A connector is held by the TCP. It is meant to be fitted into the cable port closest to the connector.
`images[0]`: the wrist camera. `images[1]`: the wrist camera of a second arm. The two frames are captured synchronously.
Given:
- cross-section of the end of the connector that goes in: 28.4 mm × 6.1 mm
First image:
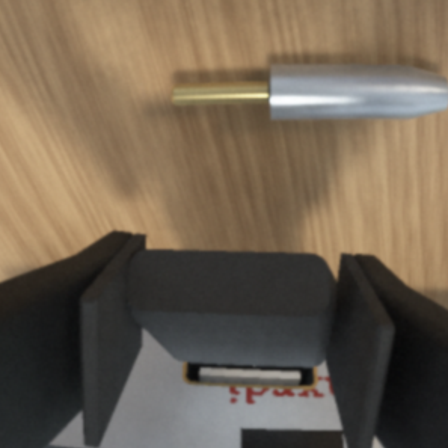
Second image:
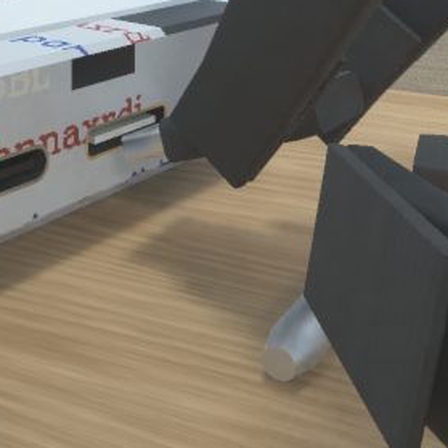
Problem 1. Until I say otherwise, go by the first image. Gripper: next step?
Swing the connector's back end 6° to the right and 22° away from the viewer, pivoting on its leading end. Twist it 3° anticlockwise, as seen from its back end. Then push it straight in.
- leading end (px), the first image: (253, 351)
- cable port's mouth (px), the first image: (250, 371)
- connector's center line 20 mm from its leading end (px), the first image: (244, 329)
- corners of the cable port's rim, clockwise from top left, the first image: (187, 356), (313, 361), (314, 386), (185, 381)
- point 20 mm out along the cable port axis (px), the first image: (257, 320)
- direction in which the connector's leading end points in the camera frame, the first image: [0.01, 0.41, 0.91]
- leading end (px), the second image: (155, 137)
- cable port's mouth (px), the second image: (128, 130)
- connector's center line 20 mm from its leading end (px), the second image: (227, 122)
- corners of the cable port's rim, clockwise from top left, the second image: (88, 131), (164, 104), (164, 129), (88, 158)
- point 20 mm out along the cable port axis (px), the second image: (194, 148)
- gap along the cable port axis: 8.5 mm
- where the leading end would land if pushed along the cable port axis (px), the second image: (128, 130)
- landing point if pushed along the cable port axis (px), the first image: (250, 371)

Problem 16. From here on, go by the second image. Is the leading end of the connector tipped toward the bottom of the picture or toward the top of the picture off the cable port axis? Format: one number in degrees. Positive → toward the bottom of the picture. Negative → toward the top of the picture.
23

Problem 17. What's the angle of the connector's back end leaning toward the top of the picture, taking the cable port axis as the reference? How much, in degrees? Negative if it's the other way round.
23
